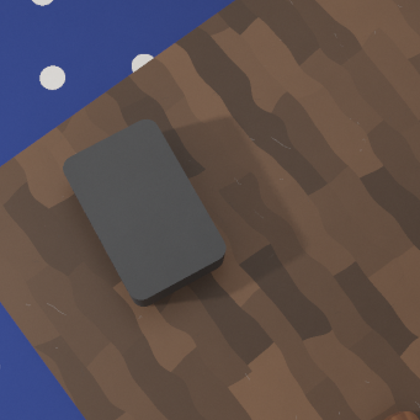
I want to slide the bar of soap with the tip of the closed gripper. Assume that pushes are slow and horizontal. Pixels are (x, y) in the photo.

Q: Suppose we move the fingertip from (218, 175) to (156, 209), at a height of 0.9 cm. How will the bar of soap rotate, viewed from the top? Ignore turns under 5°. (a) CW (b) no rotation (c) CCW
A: b
